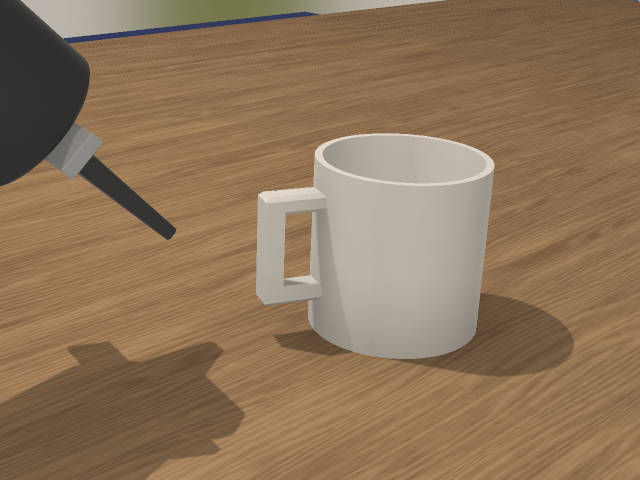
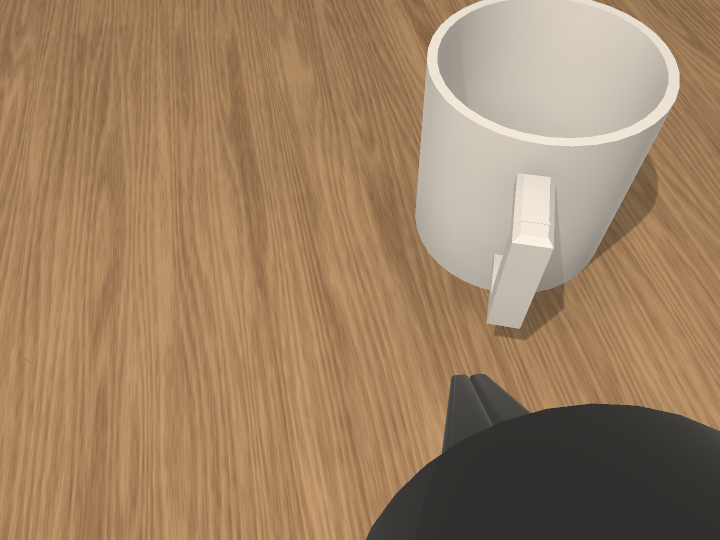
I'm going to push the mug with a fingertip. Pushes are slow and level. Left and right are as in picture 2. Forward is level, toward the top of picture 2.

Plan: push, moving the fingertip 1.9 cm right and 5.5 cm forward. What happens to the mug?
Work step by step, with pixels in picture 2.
The push goes from (468, 383) to (508, 229).
In picture 2, it goes mostly up.
The center of mass is at (520, 173). Projected to the push's height, it's at (529, 139).
The push's line passes through the center of mass.
Pushing up, through the center of mass, slides it with almost no turn.
Answer: It slides along with almost no turn.

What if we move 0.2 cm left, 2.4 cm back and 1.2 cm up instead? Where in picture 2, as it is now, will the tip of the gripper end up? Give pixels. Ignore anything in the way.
(479, 458)
